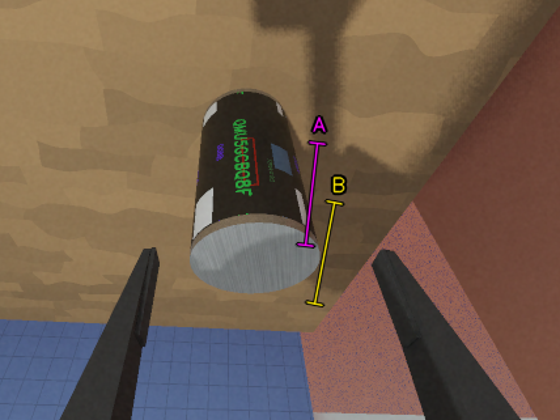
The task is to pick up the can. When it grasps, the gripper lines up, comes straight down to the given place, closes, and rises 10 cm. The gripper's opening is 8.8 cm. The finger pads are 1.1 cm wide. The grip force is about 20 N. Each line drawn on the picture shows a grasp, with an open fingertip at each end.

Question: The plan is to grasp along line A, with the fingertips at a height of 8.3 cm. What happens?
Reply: It slips out as the fingers close.
